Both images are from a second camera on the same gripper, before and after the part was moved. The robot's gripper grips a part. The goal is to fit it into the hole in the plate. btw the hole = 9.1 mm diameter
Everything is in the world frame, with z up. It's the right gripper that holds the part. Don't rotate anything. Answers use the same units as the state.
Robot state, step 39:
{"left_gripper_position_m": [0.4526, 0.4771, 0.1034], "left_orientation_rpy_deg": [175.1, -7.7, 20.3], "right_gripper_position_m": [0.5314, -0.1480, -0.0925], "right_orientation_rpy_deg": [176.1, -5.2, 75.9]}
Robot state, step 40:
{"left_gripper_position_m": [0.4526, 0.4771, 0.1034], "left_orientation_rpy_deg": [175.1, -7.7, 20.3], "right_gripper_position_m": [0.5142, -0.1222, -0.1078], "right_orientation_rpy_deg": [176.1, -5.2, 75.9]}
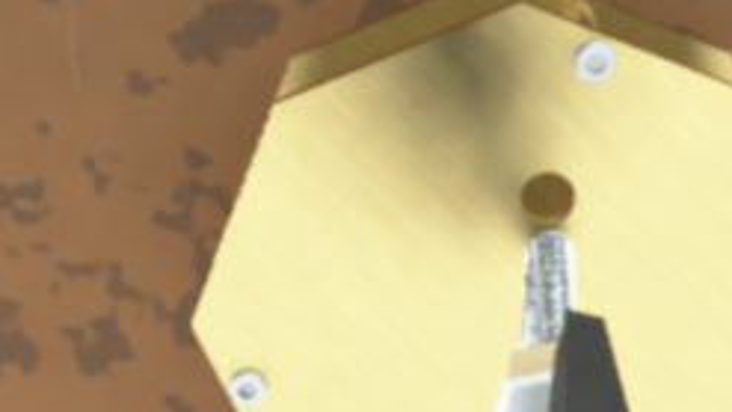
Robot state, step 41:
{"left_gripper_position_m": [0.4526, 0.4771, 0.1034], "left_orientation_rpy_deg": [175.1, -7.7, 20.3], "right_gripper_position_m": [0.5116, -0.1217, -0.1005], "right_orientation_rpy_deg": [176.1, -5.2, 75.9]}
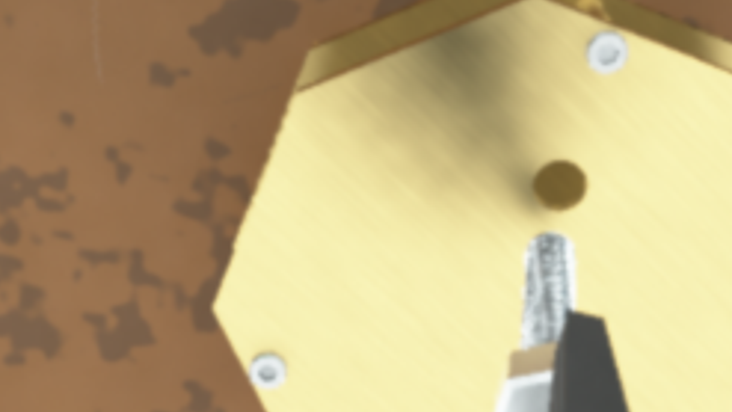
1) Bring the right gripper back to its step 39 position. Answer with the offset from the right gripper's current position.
[0.0198, -0.0263, 0.0080]

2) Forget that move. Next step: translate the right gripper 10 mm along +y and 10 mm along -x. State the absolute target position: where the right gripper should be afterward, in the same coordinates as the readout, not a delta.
[0.5016, -0.1117, -0.1005]
